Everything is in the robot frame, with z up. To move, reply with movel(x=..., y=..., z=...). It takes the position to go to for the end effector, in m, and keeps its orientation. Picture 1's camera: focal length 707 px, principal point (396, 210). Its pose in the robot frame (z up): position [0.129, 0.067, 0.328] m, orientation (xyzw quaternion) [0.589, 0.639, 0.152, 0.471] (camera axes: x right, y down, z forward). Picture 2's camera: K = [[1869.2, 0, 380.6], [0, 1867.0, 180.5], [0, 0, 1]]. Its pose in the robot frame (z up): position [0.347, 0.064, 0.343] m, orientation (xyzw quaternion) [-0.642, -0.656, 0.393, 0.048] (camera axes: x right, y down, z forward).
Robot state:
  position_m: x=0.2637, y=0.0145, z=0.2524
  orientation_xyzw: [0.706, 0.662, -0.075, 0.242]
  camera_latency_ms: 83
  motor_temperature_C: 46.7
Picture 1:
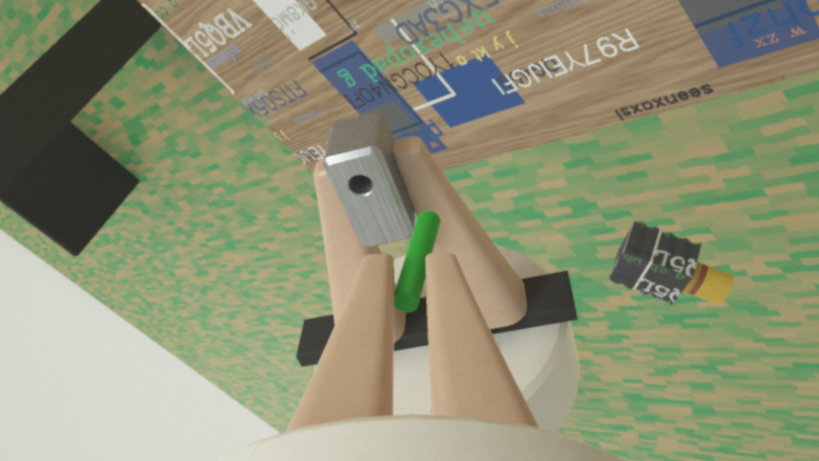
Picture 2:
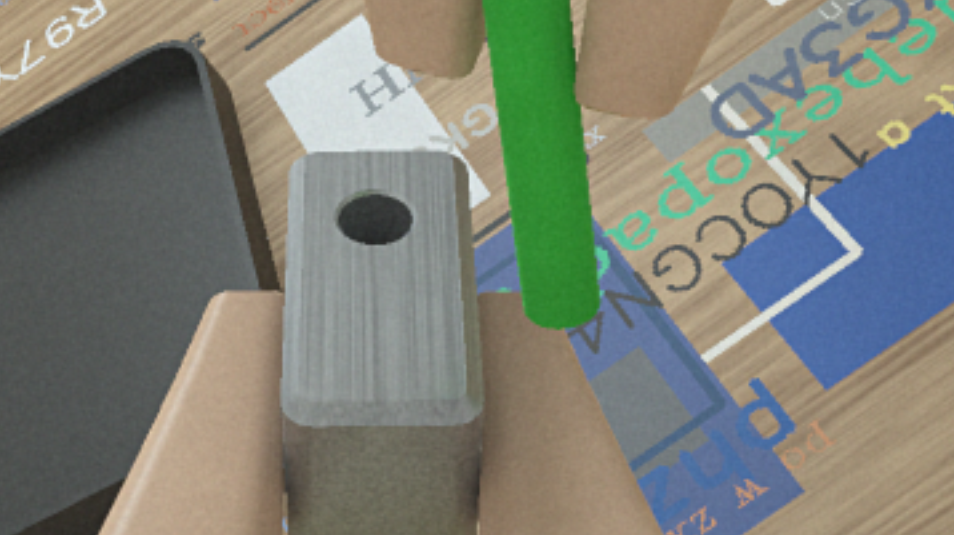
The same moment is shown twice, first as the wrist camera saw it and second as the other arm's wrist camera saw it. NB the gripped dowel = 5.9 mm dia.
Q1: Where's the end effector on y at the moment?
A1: 0.0145 m
